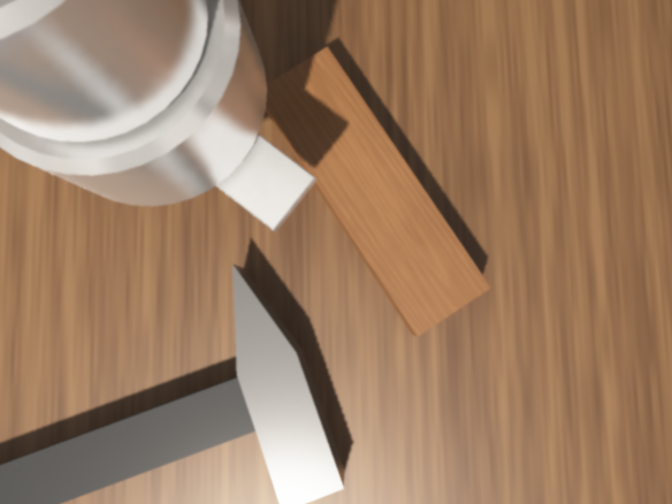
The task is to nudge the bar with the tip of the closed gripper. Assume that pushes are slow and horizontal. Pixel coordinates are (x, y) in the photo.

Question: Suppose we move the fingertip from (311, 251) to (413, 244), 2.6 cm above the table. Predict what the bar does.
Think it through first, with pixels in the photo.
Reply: In the photo, it goes mostly right.
The center of mass is at (370, 193). Projected to the push's height, it's at (371, 189).
The push's line passes below the center of mass.
Pushing right, below the center of mass, turns it counterclockwise.
Answer: It slides, and turns counterclockwise by about 25° (seen from above).
